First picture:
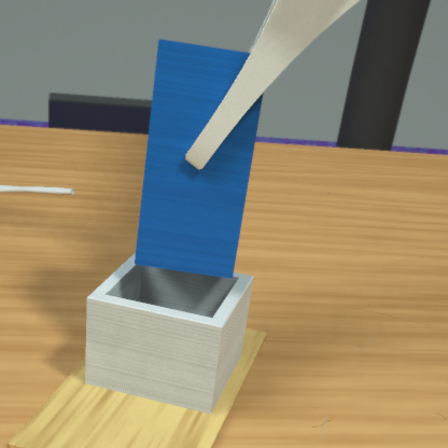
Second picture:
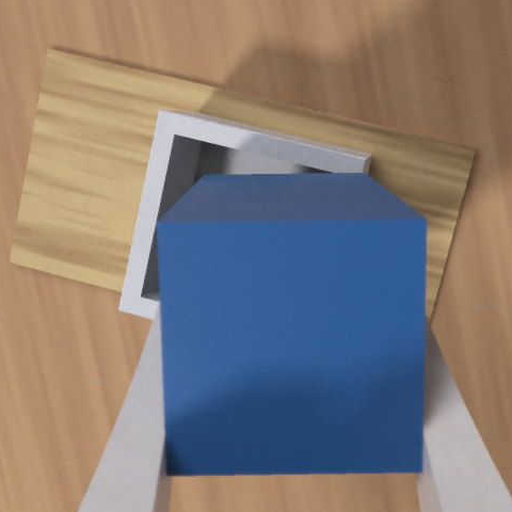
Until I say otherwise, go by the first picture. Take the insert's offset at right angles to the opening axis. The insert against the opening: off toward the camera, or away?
away
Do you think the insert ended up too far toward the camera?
No
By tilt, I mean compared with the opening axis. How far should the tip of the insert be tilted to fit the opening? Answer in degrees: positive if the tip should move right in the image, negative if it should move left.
+2°
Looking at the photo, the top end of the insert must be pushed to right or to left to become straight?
left
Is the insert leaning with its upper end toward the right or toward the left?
Its upper end is leaning toward the right.
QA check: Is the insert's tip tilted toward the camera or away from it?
The tip is tilted 9° toward the camera.
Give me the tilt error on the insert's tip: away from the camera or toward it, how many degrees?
Toward the camera, 9°
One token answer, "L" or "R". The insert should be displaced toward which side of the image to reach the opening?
L
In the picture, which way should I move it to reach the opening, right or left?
left
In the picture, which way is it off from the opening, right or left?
right
